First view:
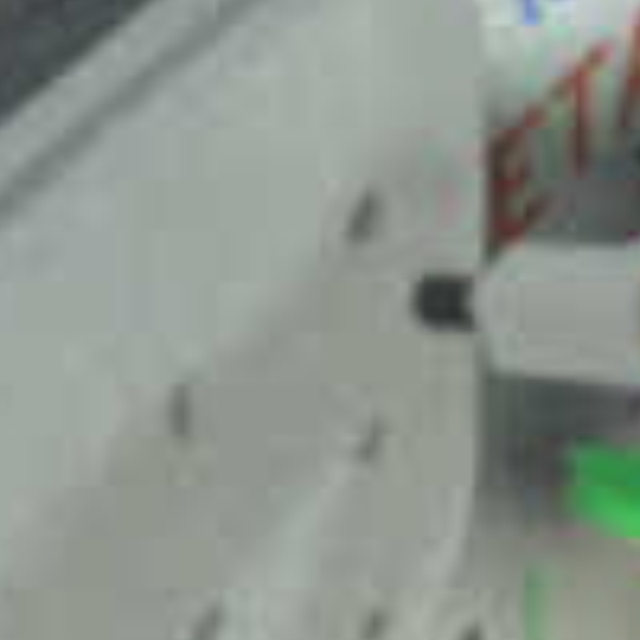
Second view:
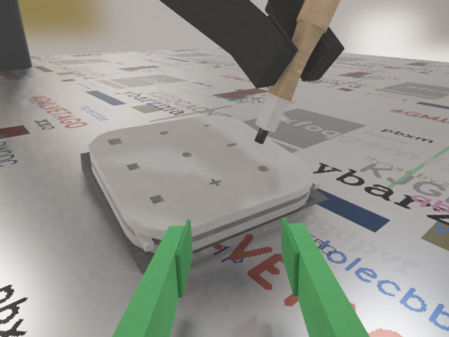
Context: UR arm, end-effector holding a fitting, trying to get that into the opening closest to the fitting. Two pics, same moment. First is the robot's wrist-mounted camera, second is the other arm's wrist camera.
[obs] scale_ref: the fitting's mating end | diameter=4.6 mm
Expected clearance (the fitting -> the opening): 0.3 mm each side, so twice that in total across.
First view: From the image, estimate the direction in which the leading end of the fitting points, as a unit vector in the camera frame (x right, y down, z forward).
[-0.82, -0.09, 0.57]
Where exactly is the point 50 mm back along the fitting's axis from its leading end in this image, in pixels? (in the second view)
(308, 31)
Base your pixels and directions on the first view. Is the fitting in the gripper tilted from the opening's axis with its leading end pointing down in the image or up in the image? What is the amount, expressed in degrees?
down, 14°
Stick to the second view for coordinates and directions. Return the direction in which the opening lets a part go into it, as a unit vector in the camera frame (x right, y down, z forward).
[-0.09, 0.85, 0.52]
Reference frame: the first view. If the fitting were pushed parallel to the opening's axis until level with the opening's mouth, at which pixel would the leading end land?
(318, 257)
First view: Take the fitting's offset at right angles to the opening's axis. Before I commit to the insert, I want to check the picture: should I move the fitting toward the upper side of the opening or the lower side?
Move it toward the upper side in the picture.
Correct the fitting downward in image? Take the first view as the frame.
No
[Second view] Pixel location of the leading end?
(258, 142)
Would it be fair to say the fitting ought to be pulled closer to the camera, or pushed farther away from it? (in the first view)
pushed
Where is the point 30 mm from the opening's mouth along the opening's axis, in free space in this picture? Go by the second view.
(274, 105)
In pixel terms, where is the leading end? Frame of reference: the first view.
(428, 300)
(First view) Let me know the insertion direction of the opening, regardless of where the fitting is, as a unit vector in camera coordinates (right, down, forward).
[-0.87, -0.36, 0.35]
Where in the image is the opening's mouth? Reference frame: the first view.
(365, 217)
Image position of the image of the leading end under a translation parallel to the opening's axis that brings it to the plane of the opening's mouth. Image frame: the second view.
(255, 161)
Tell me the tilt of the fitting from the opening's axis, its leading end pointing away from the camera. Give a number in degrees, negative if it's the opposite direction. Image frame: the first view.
15
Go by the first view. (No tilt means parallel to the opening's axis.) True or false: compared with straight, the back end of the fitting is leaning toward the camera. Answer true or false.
true
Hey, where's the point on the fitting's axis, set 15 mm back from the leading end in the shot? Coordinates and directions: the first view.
(595, 313)
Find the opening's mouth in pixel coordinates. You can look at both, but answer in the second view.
(263, 168)
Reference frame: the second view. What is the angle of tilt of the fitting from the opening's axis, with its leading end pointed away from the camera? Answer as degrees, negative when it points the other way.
-14
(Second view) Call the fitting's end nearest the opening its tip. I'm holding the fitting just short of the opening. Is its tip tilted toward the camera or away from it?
Toward the camera.
